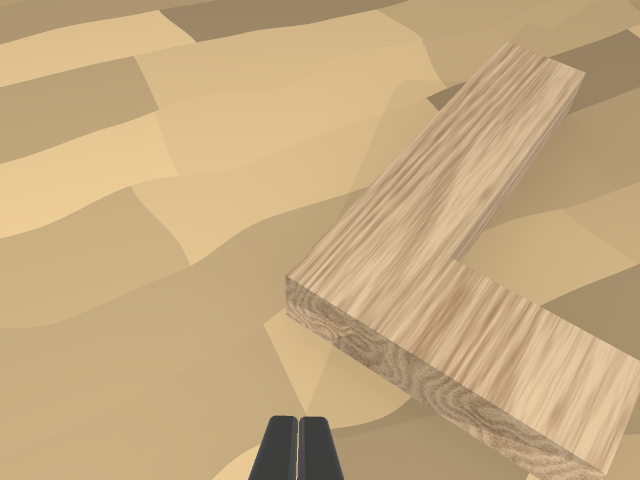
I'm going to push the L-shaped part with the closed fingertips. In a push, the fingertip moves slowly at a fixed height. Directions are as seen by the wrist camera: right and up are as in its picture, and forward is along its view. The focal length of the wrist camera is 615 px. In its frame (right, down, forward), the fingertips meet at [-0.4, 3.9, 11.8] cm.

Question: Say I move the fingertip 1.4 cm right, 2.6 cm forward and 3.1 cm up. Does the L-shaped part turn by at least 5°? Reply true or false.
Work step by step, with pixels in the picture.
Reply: The push goes from [297, 442] to [363, 273].
In the picture, it goes mostly up.
The center of mass is at [466, 225]. Projected to the push's height, it's at [467, 221].
The push's line passes left of the center of mass.
Pushing up, left of the center of mass, turns it clockwise.
Answer: true

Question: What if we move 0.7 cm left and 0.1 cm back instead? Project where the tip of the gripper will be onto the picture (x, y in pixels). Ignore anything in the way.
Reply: [261, 444]

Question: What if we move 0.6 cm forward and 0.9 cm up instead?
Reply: [299, 387]

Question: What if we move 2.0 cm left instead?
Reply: [194, 442]
